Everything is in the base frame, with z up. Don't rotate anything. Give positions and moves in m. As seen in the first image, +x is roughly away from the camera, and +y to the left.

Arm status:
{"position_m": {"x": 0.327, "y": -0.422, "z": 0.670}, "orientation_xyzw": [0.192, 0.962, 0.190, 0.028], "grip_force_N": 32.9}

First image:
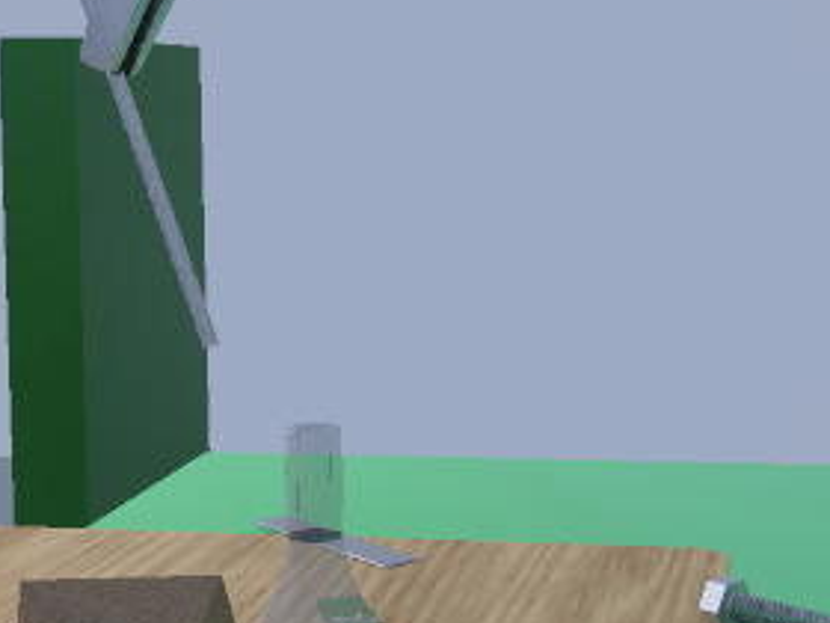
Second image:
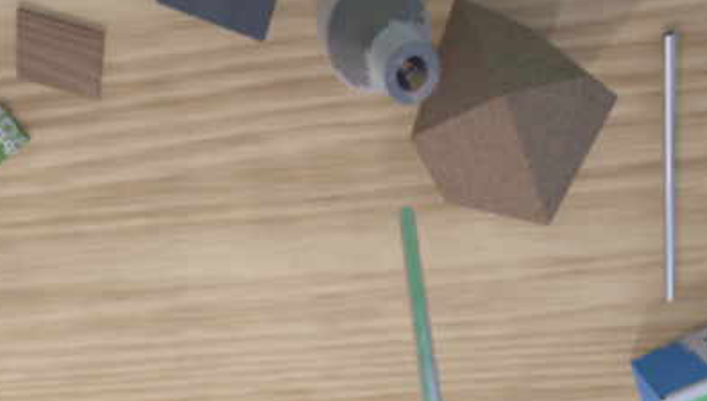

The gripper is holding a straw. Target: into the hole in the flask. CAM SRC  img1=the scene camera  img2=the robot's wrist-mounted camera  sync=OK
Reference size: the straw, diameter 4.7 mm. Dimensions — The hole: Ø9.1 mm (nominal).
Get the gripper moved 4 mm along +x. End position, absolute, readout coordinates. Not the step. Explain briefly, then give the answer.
Now at {"x": 0.327, "y": -0.422, "z": 0.670}
Move by {"x": 0.004, "y": 0.000, "z": 0.000}
x: 0.327 + 0.004 = 0.331
y: -0.422 + 0.000 = -0.422
z: 0.670 + 0.000 = 0.670
So: {"x": 0.331, "y": -0.422, "z": 0.670}
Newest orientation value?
[0.192, 0.962, 0.190, 0.028]
